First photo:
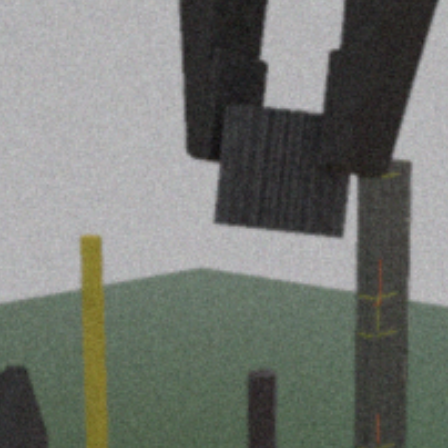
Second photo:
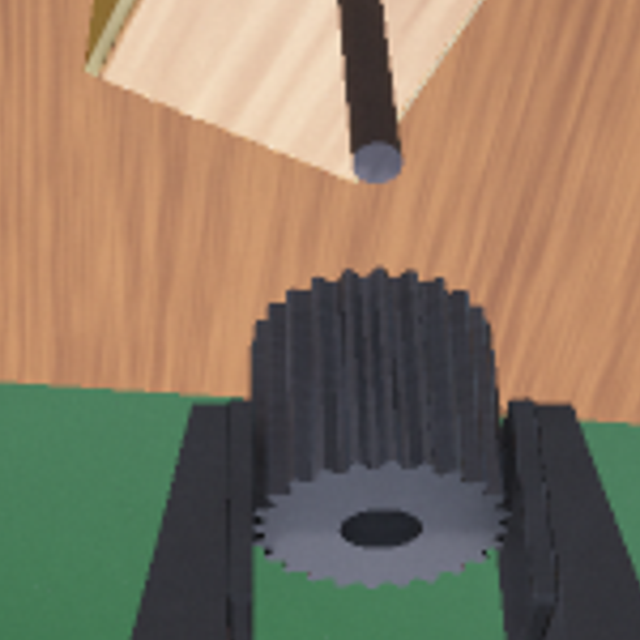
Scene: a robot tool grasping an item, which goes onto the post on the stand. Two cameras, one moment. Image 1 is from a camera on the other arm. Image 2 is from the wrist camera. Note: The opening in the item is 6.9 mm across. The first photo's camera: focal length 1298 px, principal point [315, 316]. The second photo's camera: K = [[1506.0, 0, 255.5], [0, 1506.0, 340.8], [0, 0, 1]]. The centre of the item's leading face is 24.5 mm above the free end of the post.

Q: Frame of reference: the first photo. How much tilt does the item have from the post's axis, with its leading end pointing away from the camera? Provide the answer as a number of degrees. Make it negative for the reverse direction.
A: -8

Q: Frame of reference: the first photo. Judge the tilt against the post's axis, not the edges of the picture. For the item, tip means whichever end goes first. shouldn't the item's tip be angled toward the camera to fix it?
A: no

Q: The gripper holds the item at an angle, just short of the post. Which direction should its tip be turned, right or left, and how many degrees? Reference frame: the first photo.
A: Right, 6 degrees

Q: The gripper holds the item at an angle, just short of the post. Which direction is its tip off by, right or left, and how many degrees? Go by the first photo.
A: Left, 6 degrees
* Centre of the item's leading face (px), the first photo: [278, 231]
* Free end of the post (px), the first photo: [262, 373]
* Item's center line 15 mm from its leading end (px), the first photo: [288, 141]
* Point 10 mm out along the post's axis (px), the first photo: [261, 316]
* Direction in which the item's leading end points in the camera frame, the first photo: [-0.11, 0.99, 0.06]
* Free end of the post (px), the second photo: [377, 163]
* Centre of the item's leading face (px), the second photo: [370, 342]
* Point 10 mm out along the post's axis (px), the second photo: [383, 225]
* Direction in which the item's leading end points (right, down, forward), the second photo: [0.00, -0.81, 0.58]
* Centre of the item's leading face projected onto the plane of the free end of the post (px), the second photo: [356, 178]
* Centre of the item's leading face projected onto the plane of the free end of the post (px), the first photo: [278, 372]

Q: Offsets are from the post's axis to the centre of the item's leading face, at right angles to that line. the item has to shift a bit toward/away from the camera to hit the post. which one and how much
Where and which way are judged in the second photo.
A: toward, 1.6 mm
